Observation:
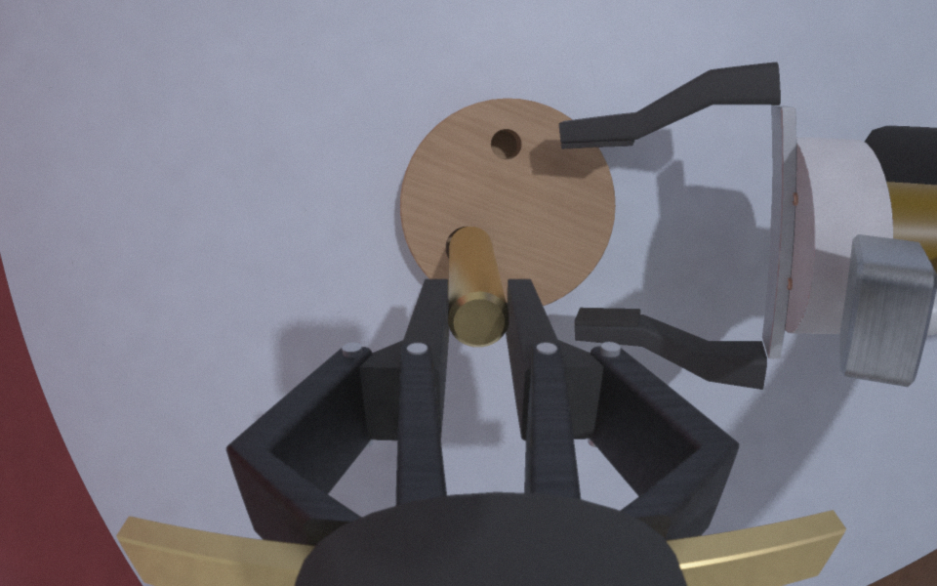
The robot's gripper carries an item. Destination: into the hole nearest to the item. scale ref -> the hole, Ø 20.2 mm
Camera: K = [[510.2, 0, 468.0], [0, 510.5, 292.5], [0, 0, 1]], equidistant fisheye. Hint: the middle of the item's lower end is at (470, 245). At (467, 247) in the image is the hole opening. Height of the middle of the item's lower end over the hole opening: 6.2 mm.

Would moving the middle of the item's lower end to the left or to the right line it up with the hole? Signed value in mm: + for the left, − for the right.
1.7

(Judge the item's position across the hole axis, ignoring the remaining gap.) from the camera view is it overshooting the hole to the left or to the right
to the right

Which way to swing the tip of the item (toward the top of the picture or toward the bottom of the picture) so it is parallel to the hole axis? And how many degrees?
6.4° down

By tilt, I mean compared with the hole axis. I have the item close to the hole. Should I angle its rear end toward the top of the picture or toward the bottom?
Top

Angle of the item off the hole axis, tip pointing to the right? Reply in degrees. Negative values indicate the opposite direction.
-1.6

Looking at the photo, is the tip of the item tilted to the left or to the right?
To the left.

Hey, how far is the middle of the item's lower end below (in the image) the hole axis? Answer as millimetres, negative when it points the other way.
-2.1

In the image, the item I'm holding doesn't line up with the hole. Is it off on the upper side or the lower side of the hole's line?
upper

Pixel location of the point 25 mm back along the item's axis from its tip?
(472, 263)

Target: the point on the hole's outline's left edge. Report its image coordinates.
(445, 247)

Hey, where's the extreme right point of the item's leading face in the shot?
(488, 245)

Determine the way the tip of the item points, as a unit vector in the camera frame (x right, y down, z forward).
[-0.03, -0.38, 0.92]

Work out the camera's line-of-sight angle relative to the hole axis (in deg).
10.9

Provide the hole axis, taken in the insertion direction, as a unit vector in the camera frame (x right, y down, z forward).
[0.00, -0.28, 0.96]

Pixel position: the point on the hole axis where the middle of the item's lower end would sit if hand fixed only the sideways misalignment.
(467, 250)

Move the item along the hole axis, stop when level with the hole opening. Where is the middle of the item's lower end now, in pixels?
(470, 243)

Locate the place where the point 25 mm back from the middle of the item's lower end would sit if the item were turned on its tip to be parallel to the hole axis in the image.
(471, 257)
